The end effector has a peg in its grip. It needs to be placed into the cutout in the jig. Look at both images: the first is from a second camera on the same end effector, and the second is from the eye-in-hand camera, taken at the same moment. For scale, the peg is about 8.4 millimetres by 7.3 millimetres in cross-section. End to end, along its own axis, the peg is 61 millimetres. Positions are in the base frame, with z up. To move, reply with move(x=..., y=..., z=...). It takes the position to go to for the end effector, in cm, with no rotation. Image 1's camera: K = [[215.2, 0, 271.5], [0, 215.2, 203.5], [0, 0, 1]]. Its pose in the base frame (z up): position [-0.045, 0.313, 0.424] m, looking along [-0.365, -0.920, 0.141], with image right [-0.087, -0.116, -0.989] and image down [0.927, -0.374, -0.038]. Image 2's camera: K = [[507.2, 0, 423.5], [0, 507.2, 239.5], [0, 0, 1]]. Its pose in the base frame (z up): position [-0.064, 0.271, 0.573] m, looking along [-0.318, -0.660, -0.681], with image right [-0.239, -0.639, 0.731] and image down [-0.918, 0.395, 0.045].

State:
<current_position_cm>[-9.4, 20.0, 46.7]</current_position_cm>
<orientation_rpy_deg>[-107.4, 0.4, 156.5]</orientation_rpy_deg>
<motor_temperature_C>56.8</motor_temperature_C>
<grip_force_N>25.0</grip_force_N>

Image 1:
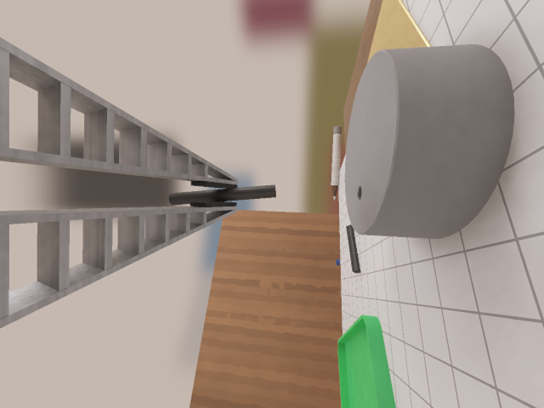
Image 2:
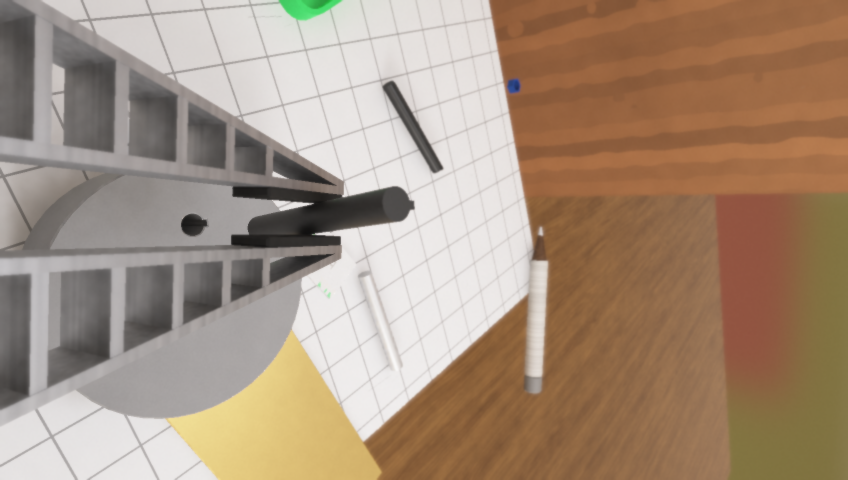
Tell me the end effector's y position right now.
20.0 cm
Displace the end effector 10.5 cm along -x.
move(x=-19.9, y=20.0, z=46.7)
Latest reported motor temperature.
56.8 C
